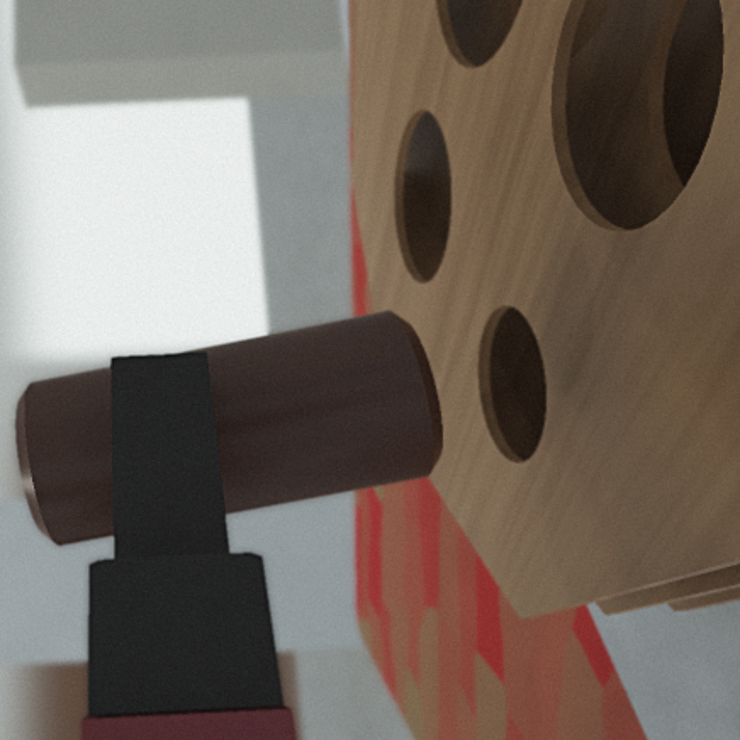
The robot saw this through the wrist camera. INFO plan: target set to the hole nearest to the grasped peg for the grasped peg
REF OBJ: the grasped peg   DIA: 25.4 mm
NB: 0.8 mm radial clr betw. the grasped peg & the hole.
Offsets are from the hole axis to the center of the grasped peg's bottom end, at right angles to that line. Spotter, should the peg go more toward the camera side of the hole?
No
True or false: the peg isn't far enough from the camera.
True
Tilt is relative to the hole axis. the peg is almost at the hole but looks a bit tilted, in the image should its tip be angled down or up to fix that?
its tip should be angled down.
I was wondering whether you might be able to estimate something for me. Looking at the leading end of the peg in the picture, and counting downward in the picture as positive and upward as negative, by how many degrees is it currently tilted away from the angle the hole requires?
-8.4°
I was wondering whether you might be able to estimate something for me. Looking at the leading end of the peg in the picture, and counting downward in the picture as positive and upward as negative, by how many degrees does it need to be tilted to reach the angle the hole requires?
+8.4°
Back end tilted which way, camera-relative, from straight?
Away from the camera.
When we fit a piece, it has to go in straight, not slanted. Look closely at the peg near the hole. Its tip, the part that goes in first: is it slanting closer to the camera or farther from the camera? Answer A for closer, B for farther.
A
